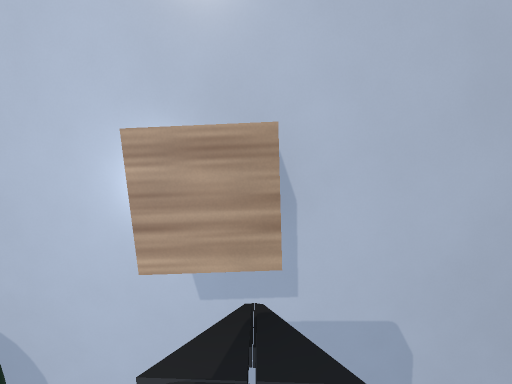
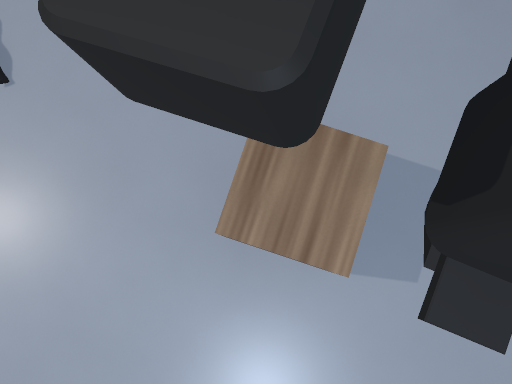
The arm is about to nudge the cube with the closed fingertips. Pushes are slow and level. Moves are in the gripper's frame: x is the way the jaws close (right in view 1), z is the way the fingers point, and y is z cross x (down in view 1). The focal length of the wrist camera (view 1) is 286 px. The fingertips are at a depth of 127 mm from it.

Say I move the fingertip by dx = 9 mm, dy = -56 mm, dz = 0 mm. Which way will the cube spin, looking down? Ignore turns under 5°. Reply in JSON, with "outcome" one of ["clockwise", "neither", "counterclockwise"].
{"outcome": "counterclockwise"}
